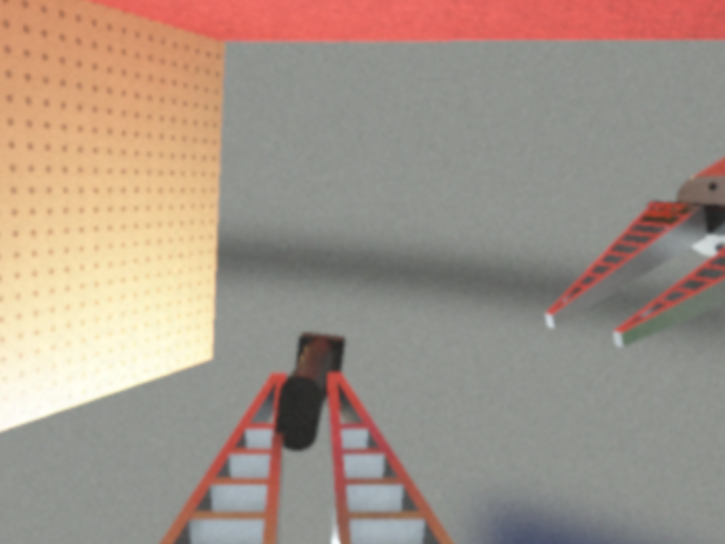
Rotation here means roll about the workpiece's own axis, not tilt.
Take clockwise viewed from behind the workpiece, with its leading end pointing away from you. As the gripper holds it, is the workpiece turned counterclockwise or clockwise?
clockwise
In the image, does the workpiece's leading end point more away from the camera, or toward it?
away
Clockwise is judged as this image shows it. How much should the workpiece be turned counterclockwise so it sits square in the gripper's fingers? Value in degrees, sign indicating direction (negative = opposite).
7
